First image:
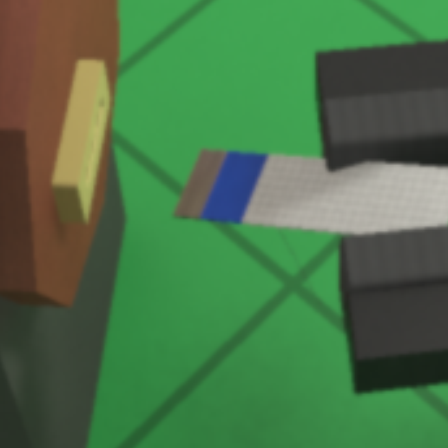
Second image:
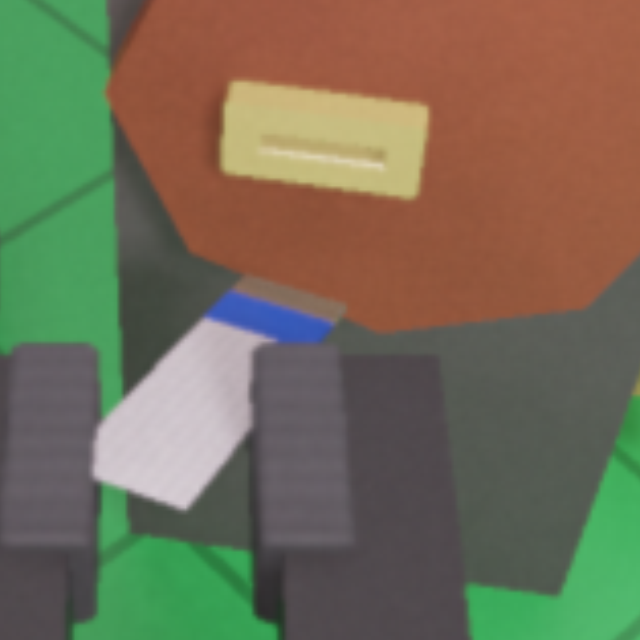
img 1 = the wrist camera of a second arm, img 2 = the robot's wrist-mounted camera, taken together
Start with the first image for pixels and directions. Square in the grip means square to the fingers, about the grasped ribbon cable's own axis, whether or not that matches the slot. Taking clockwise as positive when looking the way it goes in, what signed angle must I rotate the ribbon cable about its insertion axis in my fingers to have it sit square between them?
-7°
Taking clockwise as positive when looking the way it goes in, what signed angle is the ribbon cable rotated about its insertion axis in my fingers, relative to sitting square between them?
7°
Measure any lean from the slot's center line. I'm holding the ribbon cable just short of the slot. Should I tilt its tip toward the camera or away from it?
Toward the camera.
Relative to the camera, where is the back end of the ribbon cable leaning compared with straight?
Toward the camera
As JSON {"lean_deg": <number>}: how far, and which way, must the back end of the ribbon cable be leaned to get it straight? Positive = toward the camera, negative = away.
{"lean_deg": -26}
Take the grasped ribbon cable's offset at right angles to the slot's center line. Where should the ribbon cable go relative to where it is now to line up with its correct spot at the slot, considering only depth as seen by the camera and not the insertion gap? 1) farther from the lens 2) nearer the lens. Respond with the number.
2
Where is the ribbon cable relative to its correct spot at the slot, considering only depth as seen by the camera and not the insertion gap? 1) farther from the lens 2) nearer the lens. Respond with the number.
1
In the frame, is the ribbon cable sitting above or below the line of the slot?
Below
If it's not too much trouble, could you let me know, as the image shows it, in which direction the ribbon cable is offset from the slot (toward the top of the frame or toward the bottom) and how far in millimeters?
Toward the bottom of the frame, 4.5 mm
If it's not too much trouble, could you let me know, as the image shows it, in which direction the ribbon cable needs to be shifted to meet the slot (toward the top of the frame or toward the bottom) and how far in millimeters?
Toward the top of the frame, 4.5 mm
